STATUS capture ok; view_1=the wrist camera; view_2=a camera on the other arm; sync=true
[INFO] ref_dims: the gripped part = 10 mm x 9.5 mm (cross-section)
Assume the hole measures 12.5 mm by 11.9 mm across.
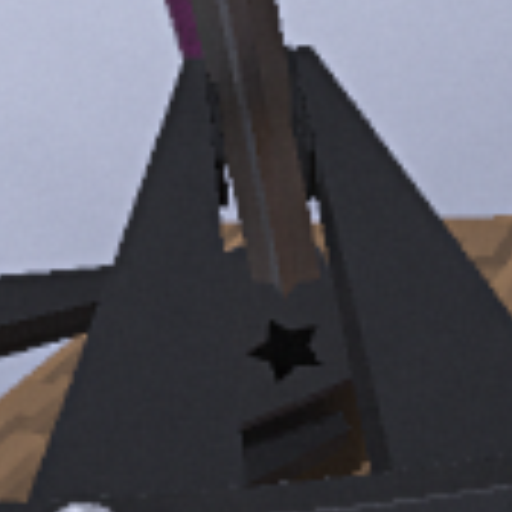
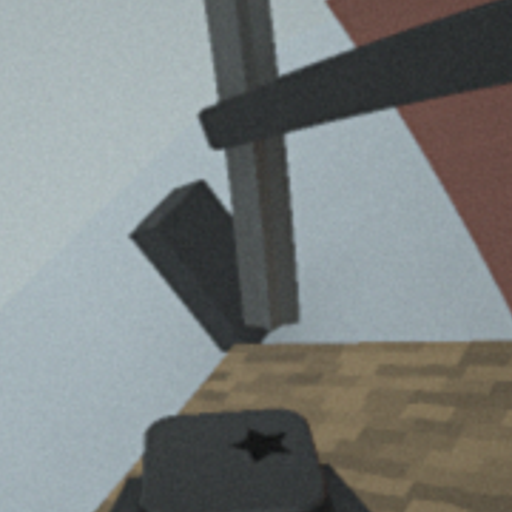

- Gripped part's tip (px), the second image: [273, 321]
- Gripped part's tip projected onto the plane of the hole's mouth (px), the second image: [274, 443]
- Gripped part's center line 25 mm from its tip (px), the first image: [267, 162]
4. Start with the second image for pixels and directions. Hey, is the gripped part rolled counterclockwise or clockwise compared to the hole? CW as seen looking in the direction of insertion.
Counterclockwise
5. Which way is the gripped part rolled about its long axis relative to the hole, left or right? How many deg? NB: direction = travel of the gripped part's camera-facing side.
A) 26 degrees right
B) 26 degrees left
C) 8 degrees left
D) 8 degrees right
D
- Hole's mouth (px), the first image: [286, 348]
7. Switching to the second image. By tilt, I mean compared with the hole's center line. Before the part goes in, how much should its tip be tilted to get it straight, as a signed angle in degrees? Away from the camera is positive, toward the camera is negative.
-3°
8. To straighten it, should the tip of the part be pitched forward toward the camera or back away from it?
The tip should be pitched forward toward the camera.
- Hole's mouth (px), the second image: [262, 443]
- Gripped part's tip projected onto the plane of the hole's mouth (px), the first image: [291, 359]
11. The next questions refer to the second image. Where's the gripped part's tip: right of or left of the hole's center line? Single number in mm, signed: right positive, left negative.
2.3
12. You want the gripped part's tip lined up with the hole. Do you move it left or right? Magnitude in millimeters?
Left, 2.3 mm
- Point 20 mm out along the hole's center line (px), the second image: [261, 352]
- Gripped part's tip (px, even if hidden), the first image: [287, 272]
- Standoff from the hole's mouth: 26.0 mm
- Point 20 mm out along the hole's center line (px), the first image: [282, 282]
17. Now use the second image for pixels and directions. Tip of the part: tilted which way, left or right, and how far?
3° to the right
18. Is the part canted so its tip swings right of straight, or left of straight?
Right
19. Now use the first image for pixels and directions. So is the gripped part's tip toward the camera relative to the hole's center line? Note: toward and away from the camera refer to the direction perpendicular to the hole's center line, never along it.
Yes
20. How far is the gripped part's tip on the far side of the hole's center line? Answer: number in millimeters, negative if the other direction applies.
-2.2
